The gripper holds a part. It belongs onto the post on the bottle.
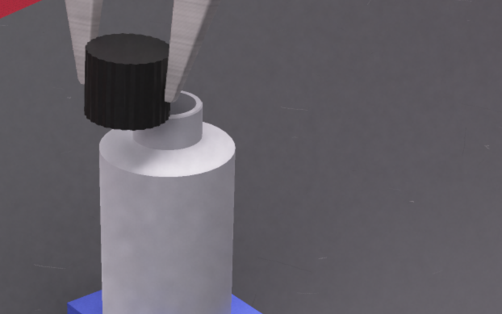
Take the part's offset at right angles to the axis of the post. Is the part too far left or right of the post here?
left
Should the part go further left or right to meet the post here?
right
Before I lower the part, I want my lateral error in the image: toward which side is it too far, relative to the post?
The left.
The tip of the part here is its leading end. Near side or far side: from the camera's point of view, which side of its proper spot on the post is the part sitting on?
Near side
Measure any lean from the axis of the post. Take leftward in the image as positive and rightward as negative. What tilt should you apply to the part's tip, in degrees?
-2°
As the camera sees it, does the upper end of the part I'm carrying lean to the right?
Yes
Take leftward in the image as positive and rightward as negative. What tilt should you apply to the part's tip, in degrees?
-2°
